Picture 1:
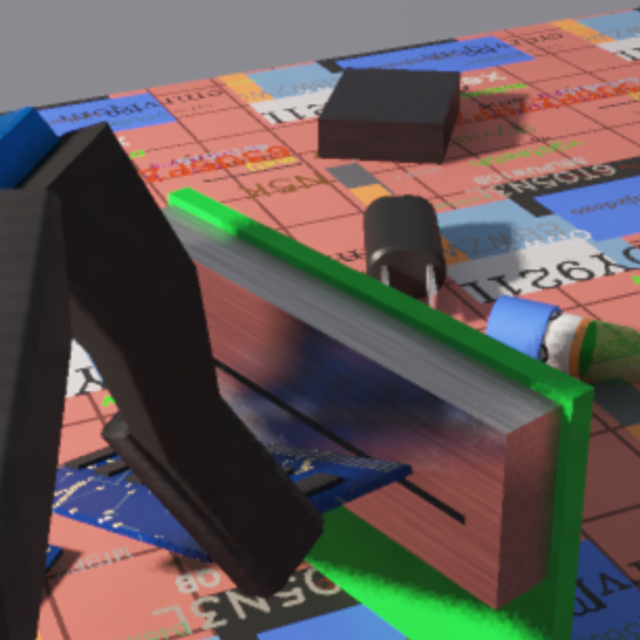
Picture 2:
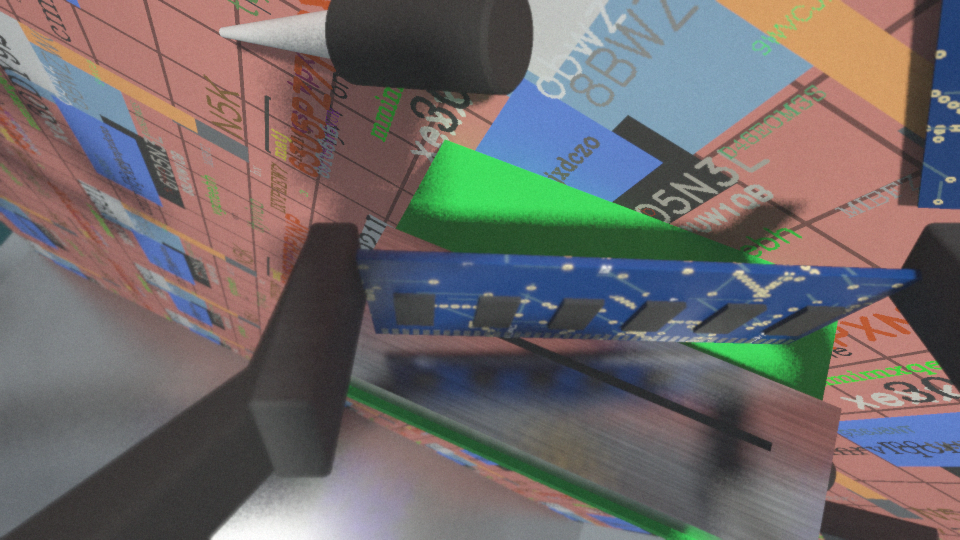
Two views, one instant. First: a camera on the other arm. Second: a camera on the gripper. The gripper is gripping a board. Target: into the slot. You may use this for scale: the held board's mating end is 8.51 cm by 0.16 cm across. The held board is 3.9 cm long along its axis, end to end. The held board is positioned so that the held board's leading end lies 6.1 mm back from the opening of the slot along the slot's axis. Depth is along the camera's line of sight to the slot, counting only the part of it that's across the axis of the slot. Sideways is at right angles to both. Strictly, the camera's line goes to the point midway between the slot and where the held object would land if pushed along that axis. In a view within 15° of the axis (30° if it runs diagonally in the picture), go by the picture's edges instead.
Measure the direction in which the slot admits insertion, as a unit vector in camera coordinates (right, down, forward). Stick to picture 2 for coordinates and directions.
[-0.04, 0.41, 0.91]

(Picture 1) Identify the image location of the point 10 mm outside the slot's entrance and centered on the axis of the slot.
(253, 433)

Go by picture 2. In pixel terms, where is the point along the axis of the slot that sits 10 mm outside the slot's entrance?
(580, 349)

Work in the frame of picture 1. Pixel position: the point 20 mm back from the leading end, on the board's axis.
(177, 483)

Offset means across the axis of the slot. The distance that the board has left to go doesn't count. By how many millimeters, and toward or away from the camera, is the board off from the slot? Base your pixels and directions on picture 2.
4.7 mm away from the camera.

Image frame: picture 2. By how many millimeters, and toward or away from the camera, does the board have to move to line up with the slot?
4.7 mm toward the camera.

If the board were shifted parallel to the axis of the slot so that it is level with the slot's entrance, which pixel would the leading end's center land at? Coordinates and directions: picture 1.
(295, 434)

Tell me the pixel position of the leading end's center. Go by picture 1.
(270, 446)

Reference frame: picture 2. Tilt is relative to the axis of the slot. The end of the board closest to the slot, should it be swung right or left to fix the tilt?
It should be swung right.

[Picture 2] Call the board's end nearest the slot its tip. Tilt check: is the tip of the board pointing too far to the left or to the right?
left

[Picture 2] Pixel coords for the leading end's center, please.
(586, 335)

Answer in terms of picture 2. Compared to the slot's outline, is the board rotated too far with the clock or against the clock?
against

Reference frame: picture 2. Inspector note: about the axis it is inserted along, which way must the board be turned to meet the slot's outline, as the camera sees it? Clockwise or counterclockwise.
clockwise

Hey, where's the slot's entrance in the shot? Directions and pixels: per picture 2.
(571, 364)

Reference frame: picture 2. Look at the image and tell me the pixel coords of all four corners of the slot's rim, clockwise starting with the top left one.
(397, 286), (764, 439), (762, 448), (394, 294)

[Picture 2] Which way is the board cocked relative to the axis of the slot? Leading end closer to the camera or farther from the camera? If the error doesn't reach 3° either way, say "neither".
neither

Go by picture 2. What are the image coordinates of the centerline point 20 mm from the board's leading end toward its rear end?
(614, 304)

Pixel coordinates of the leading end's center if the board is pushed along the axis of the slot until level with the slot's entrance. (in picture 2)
(580, 344)

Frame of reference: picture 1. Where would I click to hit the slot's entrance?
(296, 413)

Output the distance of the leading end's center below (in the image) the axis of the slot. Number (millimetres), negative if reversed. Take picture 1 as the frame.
3.4
